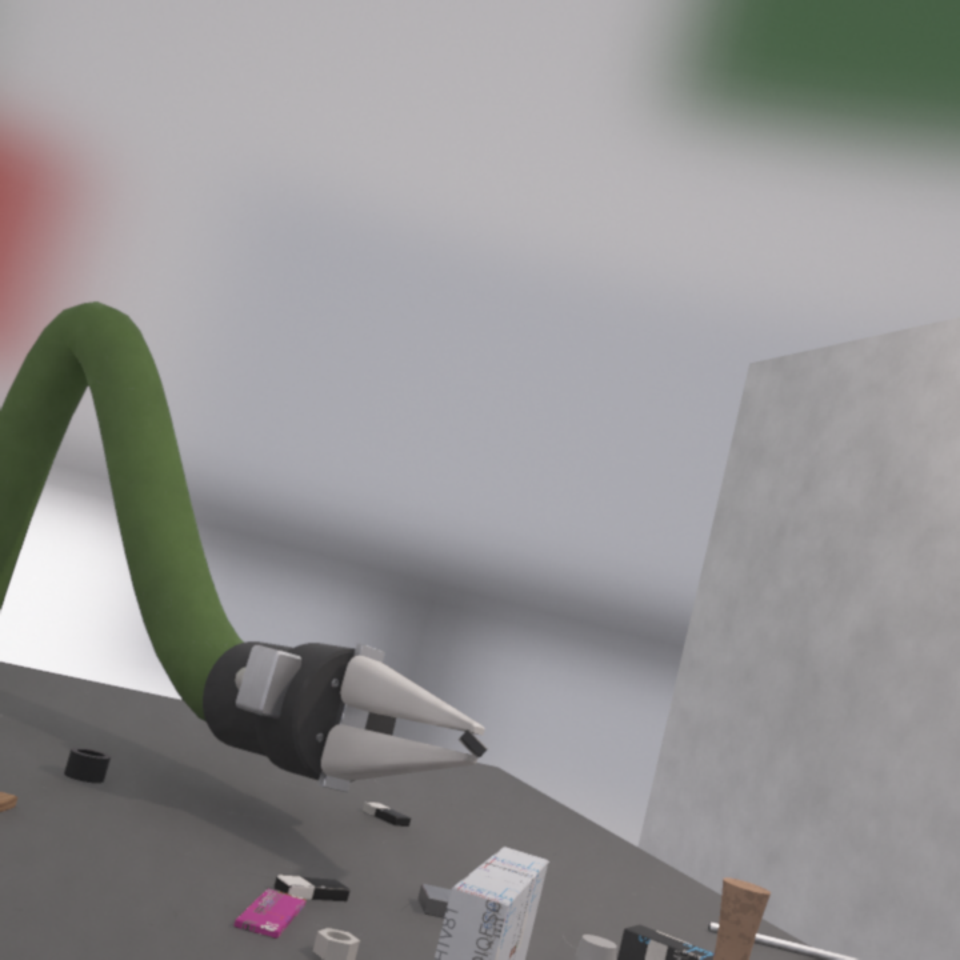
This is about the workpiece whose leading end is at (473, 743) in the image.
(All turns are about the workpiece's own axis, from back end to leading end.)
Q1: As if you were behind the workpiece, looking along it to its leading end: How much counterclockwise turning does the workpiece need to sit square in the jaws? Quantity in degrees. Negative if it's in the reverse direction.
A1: -30
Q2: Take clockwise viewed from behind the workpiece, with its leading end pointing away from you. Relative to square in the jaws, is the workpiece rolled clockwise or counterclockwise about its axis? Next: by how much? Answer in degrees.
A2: counterclockwise, 30 degrees
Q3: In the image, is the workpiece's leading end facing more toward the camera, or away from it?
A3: toward
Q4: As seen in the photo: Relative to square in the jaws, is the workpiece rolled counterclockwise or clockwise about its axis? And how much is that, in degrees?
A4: clockwise, 30 degrees
